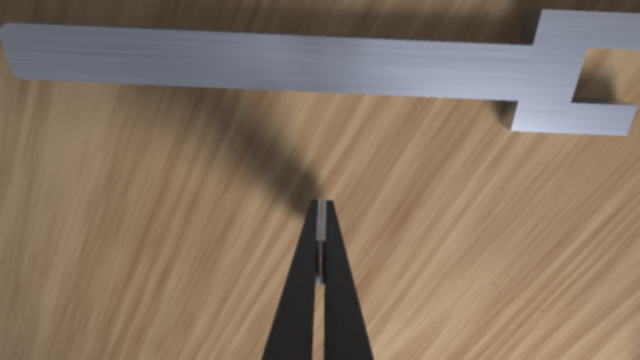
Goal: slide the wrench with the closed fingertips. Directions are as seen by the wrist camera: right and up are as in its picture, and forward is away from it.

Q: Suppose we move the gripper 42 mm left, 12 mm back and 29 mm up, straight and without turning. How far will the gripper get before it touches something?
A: All the way
